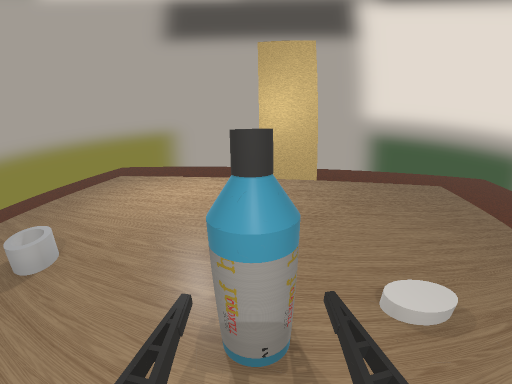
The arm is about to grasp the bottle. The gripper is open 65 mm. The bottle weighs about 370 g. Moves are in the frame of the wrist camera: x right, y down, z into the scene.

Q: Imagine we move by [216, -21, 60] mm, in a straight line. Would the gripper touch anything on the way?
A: No
